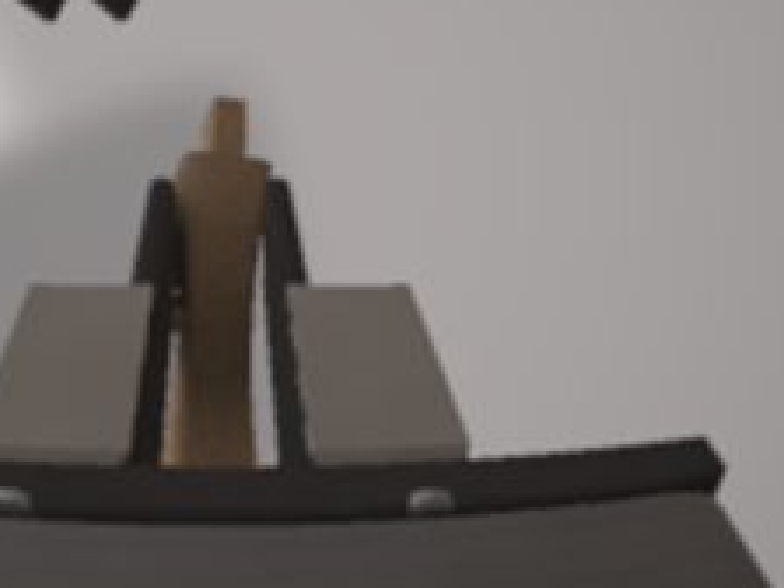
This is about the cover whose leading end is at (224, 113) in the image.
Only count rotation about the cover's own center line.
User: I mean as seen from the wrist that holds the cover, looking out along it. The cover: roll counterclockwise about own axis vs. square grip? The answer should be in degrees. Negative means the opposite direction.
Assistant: -12
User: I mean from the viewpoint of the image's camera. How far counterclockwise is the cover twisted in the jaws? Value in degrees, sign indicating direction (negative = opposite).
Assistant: -12
